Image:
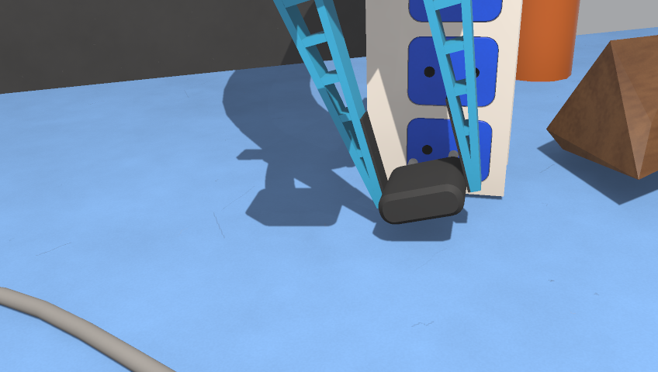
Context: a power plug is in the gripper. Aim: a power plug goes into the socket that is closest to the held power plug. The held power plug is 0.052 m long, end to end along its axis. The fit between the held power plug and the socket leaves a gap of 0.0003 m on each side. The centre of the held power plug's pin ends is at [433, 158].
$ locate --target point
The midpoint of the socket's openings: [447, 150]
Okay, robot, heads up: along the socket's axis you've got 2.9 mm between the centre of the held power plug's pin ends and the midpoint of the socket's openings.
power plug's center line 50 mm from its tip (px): [420, 205]
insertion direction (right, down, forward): [0.25, -0.41, 0.88]
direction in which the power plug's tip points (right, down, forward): [0.25, -0.41, 0.88]
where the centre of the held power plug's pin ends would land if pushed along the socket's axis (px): [433, 156]
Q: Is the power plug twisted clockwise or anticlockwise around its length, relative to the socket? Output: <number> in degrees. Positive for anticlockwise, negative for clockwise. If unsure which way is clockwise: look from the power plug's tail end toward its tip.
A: +15
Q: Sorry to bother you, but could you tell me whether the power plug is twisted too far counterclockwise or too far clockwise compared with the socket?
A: Counterclockwise
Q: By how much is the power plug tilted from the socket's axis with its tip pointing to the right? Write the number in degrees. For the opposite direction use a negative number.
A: 0
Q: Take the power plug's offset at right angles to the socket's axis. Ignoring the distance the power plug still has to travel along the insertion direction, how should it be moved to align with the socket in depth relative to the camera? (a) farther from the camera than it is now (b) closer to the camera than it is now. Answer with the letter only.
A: b
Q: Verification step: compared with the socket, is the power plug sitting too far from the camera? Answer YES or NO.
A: YES
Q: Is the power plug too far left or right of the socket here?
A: left
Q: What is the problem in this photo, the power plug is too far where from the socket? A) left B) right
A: A
